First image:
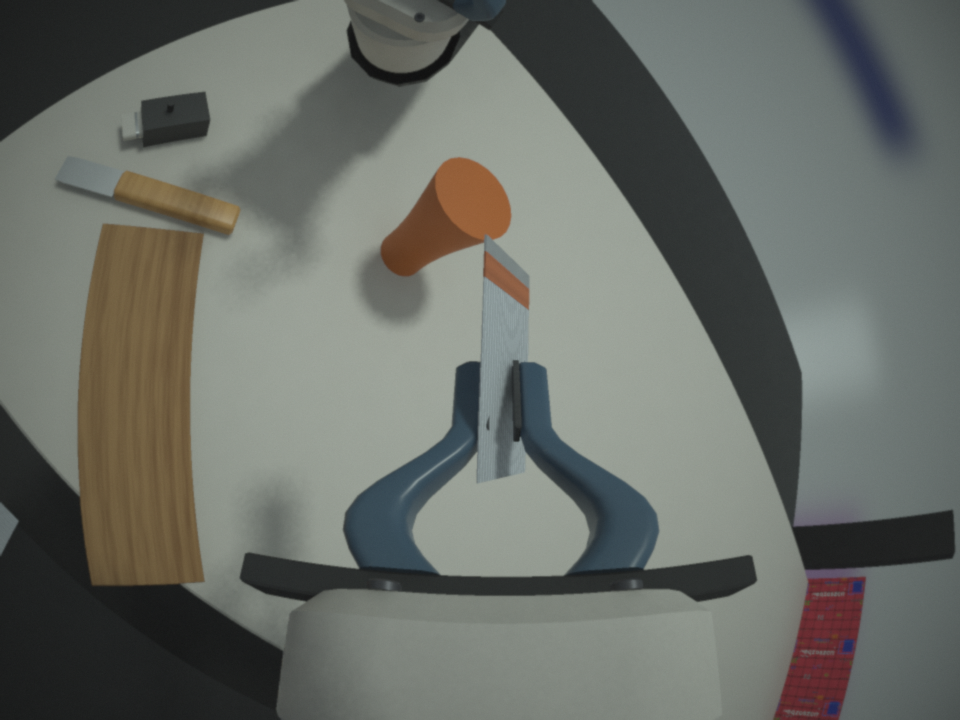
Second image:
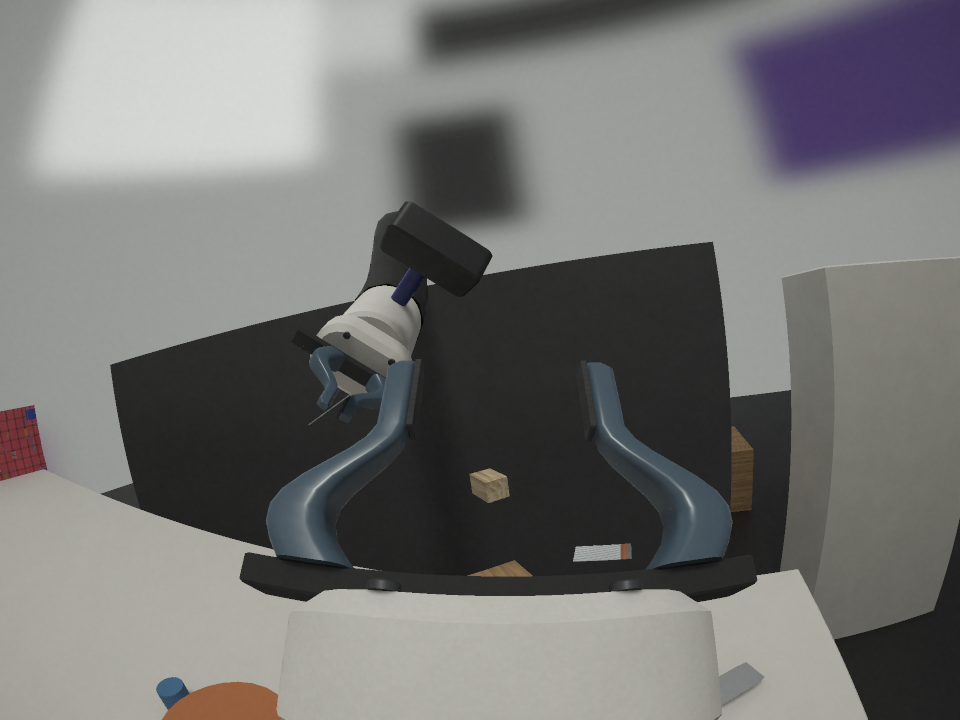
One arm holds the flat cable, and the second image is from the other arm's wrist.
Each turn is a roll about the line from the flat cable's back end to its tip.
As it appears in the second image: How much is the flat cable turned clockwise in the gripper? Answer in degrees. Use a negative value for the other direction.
24
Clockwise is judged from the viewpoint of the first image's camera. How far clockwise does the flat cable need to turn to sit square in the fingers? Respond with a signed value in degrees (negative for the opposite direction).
24
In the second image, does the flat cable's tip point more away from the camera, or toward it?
toward
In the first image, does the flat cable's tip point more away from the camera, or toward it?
away
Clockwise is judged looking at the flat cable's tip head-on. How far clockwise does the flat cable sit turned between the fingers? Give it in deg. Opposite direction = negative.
24
